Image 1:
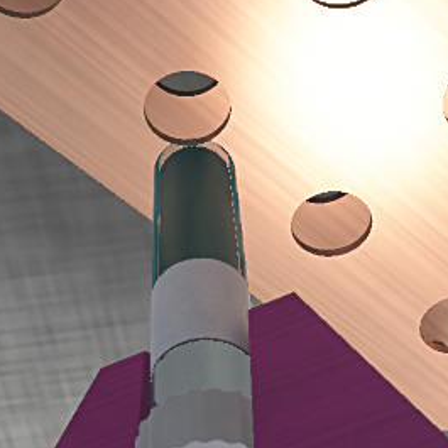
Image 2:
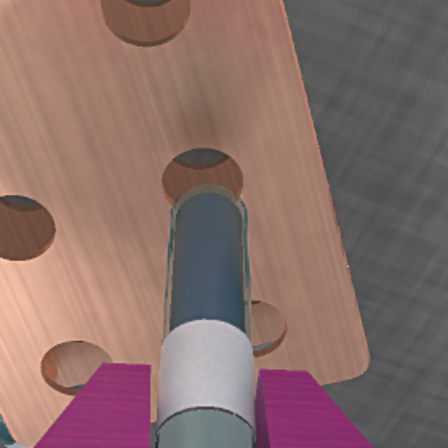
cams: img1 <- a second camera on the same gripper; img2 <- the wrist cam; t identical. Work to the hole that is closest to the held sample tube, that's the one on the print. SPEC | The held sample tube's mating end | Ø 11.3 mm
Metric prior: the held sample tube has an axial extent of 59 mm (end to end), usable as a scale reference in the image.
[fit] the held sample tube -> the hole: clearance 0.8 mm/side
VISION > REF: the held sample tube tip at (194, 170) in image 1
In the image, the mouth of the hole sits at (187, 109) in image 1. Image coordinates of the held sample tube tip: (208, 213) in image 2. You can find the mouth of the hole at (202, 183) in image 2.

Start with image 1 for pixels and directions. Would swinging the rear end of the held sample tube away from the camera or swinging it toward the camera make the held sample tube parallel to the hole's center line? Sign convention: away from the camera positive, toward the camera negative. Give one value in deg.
3.5
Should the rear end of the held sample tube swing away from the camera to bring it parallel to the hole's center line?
Yes
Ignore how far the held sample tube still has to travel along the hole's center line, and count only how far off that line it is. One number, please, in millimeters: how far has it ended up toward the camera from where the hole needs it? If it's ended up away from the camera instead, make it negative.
-2 mm
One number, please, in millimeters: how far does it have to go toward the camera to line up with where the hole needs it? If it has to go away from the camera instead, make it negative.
+2 mm
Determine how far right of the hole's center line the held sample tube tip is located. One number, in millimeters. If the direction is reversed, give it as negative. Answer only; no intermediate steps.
1
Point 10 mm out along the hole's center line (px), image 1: (188, 146)
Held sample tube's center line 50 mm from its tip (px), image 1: (207, 426)
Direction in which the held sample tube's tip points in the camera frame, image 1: [-0.05, -0.48, 0.88]
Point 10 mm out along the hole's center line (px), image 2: (204, 219)
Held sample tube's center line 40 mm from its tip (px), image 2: (206, 420)
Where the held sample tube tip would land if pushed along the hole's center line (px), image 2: (206, 169)
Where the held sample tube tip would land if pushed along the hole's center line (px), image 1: (193, 123)
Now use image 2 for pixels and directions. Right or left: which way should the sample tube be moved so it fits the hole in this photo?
left
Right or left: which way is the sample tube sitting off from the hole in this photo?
right
